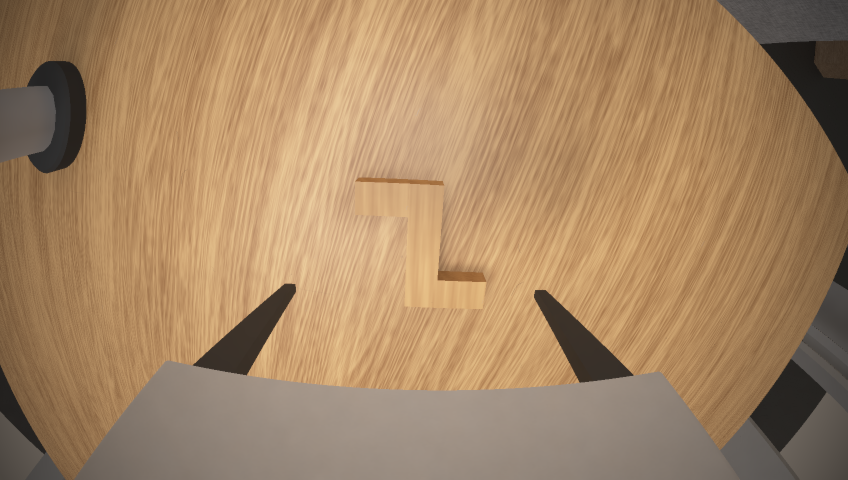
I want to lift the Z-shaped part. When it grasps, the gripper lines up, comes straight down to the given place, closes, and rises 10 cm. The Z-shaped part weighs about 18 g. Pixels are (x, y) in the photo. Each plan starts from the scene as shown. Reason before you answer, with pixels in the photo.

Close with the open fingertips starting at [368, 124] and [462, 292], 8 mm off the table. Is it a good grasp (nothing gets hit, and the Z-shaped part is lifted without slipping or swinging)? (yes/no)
Way in: a finger hits the Z-shaped part at [465, 295].
Answer: no

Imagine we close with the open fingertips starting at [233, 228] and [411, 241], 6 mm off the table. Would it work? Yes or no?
Way in: a finger hits the Z-shaped part at [411, 242].
Answer: No

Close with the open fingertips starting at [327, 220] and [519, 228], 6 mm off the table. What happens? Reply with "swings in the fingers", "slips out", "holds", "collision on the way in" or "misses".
Way in: clear.
The fingers overlap it by 7 mm from their tips.
Width at the pads: 17 mm
Once gripped, the pads press on it head-on.
Weight: about 18 g
Center of mass: [423, 245], 12 mm horizontally from the middle of where it's gripped
The pads can hold that.
Answer: holds

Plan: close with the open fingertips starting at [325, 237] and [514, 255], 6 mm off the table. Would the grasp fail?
Way in: clear.
The fingers overlap it by 7 mm from their tips.
Width at the pads: 17 mm
Once gripped, the pads press on it head-on.
Weight: about 18 g
Center of mass: [423, 245], 1 mm horizontally from the middle of where it's gripped
The pads can hold that.
Answer: No

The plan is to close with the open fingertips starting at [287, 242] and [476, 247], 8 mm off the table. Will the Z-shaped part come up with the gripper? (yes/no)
Way in: clear.
The fingers overlap it by 5 mm from their tips.
Width at the pads: 17 mm
Once gripped, the pads press on it head-on.
Weight: about 18 g
Center of mass: [423, 245], 0 mm horizontally from the middle of where it's gripped
The pads can hold that.
Answer: yes
